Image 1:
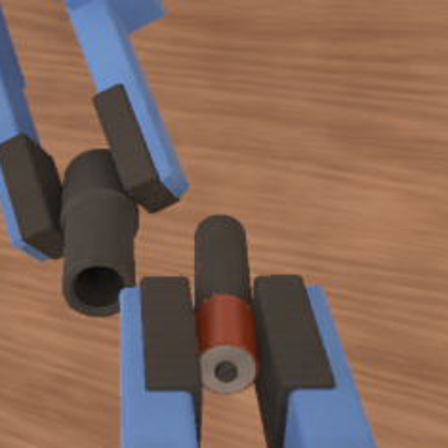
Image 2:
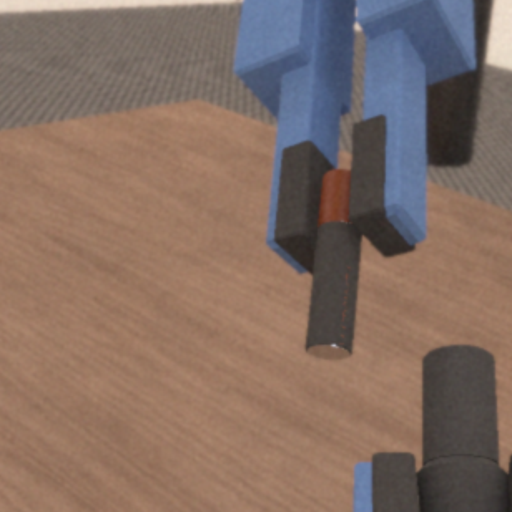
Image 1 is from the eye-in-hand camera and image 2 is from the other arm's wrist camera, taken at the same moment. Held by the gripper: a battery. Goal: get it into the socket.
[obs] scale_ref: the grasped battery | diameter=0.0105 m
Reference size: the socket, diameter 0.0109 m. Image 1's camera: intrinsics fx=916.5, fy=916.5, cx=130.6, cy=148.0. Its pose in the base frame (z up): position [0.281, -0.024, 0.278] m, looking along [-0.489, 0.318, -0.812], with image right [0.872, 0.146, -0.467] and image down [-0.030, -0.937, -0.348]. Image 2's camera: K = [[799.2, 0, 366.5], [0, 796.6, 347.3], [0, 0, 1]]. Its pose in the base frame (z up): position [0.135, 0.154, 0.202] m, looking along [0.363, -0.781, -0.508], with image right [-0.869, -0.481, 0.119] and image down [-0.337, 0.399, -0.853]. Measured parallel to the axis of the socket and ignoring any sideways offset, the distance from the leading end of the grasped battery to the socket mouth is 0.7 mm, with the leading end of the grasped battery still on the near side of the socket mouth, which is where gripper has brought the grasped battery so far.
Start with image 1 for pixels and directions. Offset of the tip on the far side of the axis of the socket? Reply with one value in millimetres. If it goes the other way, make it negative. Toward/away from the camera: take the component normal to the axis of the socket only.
-11.3
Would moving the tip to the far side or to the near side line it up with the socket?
Far side
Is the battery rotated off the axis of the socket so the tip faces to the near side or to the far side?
Far side
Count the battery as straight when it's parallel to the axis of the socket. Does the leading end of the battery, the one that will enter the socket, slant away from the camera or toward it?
away
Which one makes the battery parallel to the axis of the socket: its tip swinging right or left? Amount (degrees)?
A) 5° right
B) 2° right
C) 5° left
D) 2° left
C
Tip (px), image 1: [220, 236]
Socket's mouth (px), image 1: [98, 289]
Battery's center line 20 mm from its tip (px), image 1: [222, 288]
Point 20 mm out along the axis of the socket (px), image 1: [98, 351]
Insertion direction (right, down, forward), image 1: [-0.02, -0.47, 0.88]
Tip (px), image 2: [328, 352]
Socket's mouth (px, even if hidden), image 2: [458, 359]
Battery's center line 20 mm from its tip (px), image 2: [336, 270]
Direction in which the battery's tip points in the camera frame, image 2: [-0.07, 0.94, -0.34]
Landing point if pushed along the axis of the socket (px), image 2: [328, 355]
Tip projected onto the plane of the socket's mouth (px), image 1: [219, 234]
